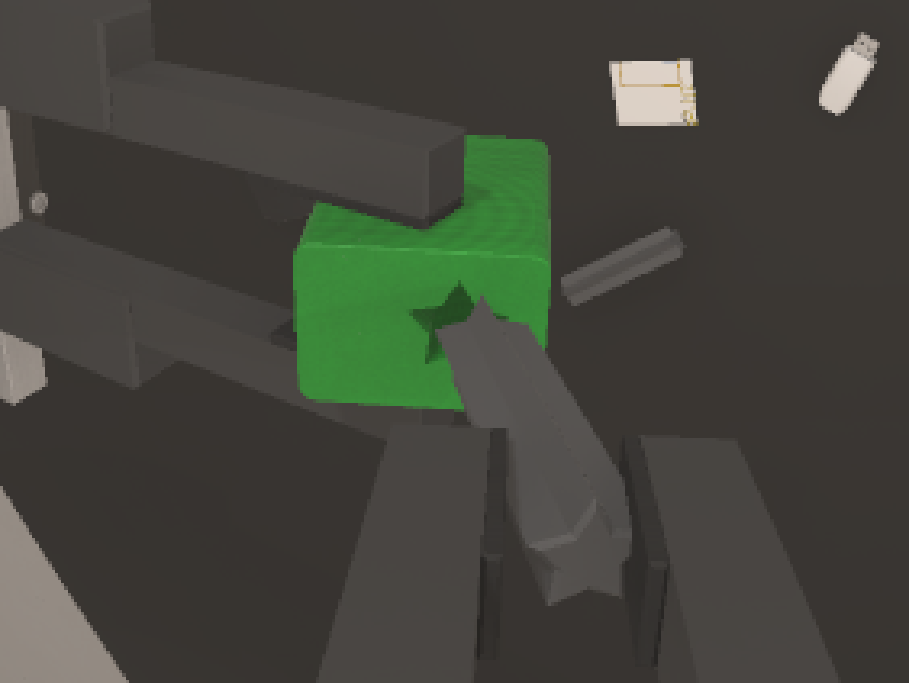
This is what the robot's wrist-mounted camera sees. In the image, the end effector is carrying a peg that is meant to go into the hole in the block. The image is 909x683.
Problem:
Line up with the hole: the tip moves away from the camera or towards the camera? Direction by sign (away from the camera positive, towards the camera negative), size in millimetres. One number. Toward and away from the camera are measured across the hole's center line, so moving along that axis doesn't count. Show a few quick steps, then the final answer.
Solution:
Tip at (480, 339), hole at (457, 328)
Gap along the axis ≈ 6.6 mm
Pushed straight in, it lands at (482, 317)
Its miss has a component of 14.0 px towards the camera
Scale that way ≈ 5.74 px/mm
Offset = 14.0 / 5.74 = 2.4 mm
So: 2.4
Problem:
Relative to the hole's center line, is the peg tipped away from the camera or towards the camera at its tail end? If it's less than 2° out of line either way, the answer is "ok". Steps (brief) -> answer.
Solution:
Tip at (480, 339)
50 mm back along its center line: (570, 517)
If it were straight, that would be at (459, 566)
The difference has a component of 49.5 px towards the camera
At about 6.96 px/mm, that's 49.5 / 6.96 = 7.1 mm
Its tail end leans asin(7.1 / 50) = 8° that way, so its tip points away from the camera
So: Towards
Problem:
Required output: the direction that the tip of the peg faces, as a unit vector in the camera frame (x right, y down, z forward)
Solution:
[-0.16, -0.40, 0.90]
